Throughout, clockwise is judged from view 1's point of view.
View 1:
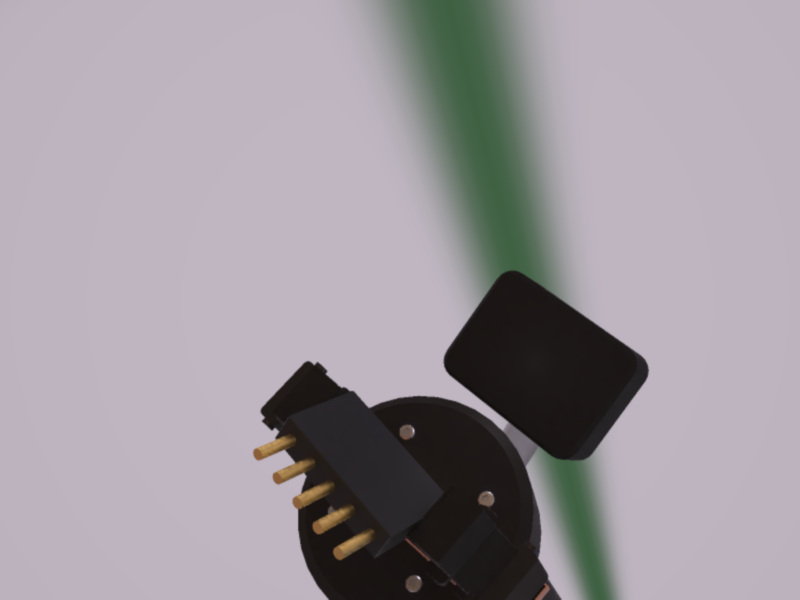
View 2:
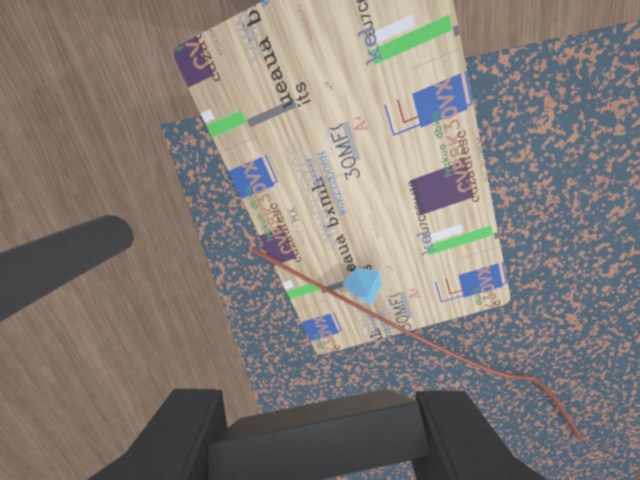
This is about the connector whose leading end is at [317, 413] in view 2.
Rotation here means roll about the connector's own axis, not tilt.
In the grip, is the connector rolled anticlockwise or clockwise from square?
Clockwise

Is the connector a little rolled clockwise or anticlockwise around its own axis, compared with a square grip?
Clockwise
